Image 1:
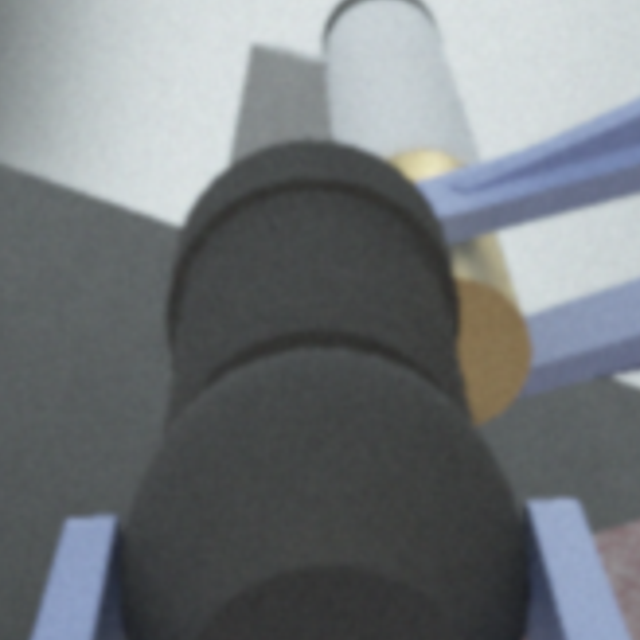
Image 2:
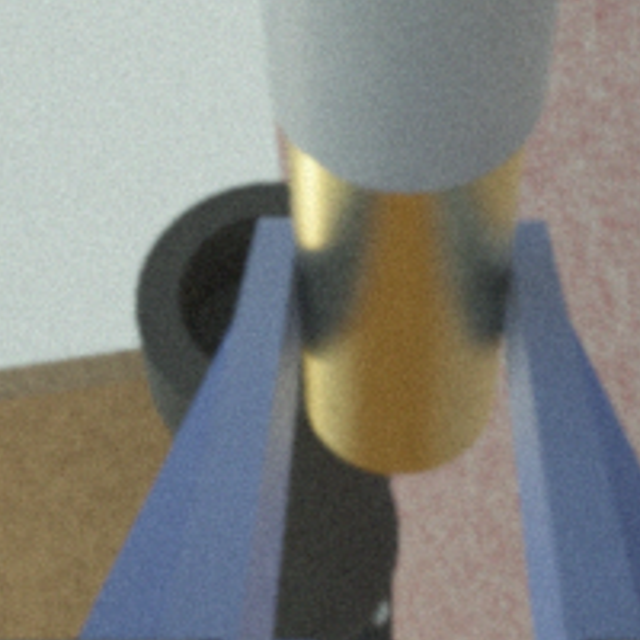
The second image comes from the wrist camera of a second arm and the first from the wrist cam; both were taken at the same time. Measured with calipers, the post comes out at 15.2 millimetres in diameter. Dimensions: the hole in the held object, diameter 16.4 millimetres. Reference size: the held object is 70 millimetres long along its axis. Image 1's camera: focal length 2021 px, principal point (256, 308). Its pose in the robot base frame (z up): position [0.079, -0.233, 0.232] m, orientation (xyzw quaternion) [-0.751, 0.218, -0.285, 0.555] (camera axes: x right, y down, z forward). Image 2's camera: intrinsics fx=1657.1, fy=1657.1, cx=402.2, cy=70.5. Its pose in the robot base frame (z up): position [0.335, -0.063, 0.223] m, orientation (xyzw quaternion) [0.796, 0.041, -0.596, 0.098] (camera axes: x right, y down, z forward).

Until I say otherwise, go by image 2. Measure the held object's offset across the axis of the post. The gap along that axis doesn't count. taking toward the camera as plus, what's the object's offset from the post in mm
-12.8 mm
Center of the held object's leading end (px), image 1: (311, 271)
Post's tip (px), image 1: (449, 355)
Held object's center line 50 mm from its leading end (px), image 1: (322, 532)
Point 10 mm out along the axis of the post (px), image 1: (459, 398)
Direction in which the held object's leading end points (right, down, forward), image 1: [0.01, -0.35, 0.94]
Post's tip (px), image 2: (400, 386)
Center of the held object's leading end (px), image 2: (271, 292)
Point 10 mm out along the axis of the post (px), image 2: (399, 441)
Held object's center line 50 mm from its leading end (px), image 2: (289, 520)
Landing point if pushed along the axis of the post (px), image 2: (268, 255)
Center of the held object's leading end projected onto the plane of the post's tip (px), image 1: (310, 248)
